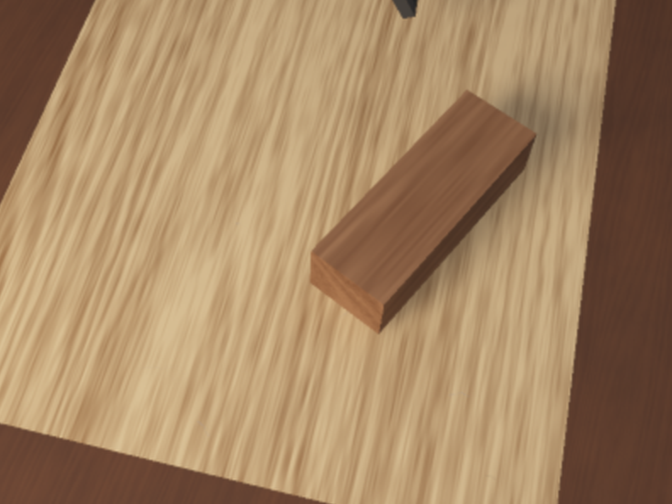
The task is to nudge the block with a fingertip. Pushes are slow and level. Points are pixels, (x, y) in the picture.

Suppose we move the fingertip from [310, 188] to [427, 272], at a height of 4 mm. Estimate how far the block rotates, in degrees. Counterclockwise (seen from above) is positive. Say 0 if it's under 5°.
38
